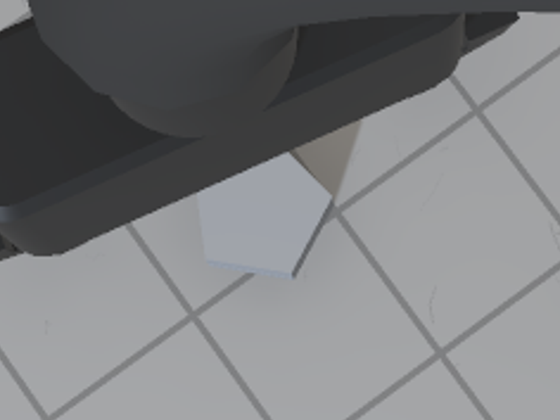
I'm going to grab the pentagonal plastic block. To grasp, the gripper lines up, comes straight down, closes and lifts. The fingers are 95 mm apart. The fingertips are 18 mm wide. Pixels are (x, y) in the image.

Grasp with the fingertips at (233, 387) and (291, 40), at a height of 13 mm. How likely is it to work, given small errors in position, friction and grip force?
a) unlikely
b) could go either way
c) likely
b
